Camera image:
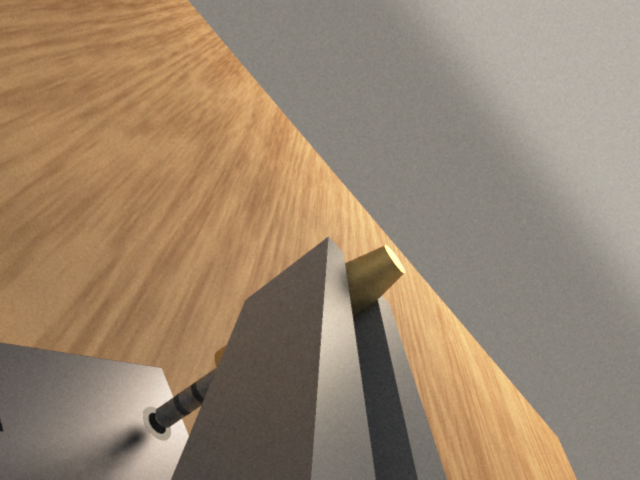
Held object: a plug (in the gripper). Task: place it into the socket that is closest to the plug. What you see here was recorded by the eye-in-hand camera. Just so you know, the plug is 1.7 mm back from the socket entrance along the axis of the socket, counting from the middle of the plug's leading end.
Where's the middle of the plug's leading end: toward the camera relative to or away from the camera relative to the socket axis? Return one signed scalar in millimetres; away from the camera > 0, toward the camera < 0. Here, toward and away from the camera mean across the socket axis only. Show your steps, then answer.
Leading end at [160, 419], socket at [157, 423]
Gap along the axis ≈ 1.7 mm
Pushed straight in, it lands at [153, 425]
Its miss has a component of 4.4 px toward the camera
Scale that way ≈ 3.64 px/mm
Offset = 4.4 / 3.64 = 1.2 mm
Final answer: -1.2
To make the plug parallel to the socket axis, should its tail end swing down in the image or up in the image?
Up
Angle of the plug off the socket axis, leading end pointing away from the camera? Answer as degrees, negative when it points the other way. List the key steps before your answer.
If it were straight, the plug would be seen about 58° from end-on
It's seen about 60° from end-on
Its tail end leans 60 - 58 = 2° away from the camera, so its leading end points toward the camera
Final answer: -2
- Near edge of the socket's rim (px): [151, 427]
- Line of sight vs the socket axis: 58°
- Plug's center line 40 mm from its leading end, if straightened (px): [363, 269]
